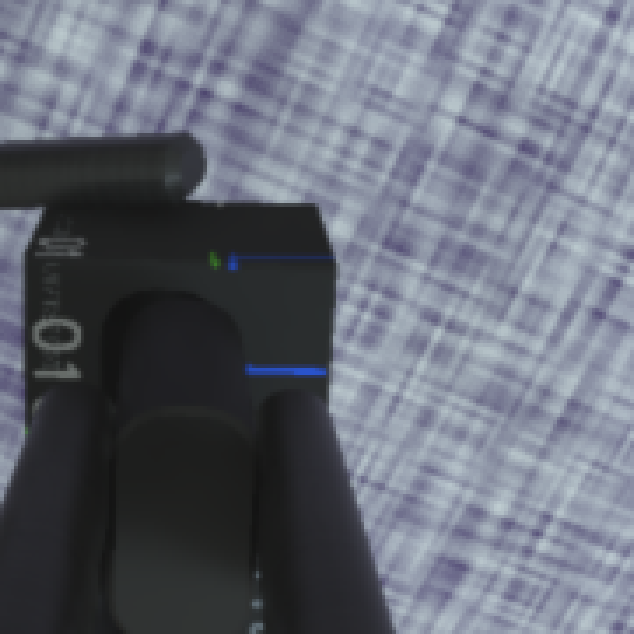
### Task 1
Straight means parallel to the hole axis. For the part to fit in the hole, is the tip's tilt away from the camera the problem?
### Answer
Yes
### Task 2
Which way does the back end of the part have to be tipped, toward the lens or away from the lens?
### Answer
Away from the lens
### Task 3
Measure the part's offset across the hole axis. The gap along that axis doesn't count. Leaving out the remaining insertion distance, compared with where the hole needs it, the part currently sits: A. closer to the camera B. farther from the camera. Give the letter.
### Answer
A
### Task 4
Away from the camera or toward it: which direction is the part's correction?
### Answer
Away from the camera.
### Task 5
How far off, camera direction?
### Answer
1.1 mm too close to the camera.
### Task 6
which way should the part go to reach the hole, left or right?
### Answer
left
